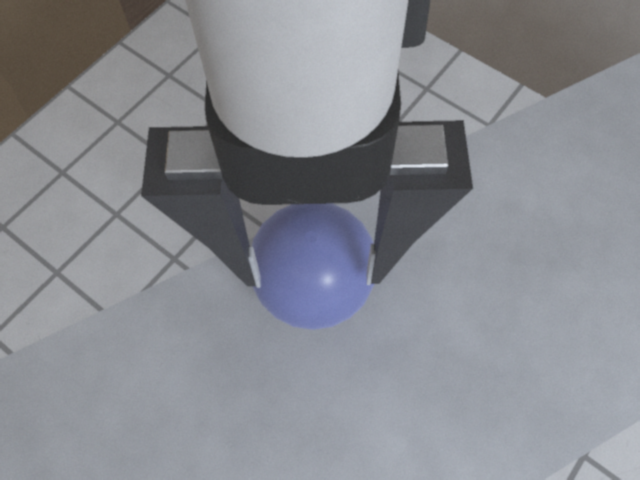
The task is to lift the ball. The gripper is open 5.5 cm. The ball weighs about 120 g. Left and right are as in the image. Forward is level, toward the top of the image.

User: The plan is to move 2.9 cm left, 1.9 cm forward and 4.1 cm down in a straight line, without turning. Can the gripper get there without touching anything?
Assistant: No
